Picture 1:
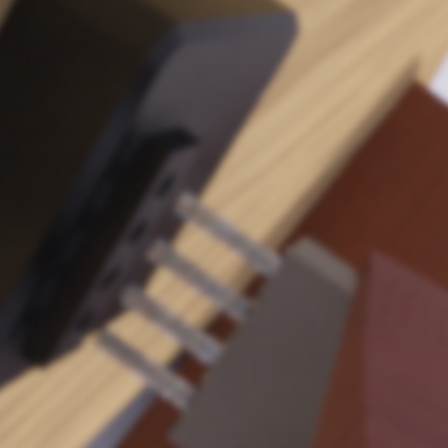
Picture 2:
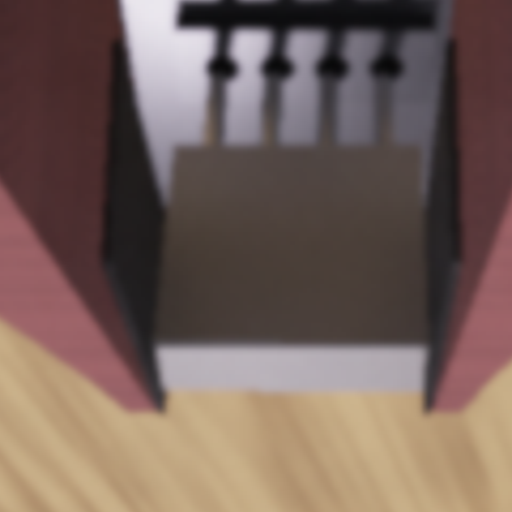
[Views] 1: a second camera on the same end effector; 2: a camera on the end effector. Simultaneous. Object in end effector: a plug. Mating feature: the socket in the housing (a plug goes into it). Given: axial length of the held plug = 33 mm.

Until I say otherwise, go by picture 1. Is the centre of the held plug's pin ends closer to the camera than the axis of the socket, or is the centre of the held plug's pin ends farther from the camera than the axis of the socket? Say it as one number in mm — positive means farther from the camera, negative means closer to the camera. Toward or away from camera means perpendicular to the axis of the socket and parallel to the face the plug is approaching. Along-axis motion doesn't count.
0

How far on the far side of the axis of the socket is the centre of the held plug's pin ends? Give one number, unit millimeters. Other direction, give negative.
0

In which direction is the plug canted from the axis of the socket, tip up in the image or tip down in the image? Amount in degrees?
Up, 1°
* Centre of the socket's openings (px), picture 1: (124, 256)
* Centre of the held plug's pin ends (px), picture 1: (139, 270)
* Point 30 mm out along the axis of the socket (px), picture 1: (398, 443)
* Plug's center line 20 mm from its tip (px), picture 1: (320, 396)
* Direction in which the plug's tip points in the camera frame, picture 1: [-0.82, -0.57, 0.01]
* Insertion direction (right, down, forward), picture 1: [-0.83, -0.56, 0.00]
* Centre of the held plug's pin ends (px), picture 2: (300, 83)
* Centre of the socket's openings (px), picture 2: (304, 68)
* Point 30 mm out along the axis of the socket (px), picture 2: (300, 325)
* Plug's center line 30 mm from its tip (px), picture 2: (292, 342)
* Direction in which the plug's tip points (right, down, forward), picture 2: [0.01, -0.81, 0.58]
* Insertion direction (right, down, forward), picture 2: [0.00, -0.82, 0.58]
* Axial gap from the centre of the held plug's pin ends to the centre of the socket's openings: 2 mm
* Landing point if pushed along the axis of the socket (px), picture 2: (300, 70)
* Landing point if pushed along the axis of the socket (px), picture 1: (123, 259)
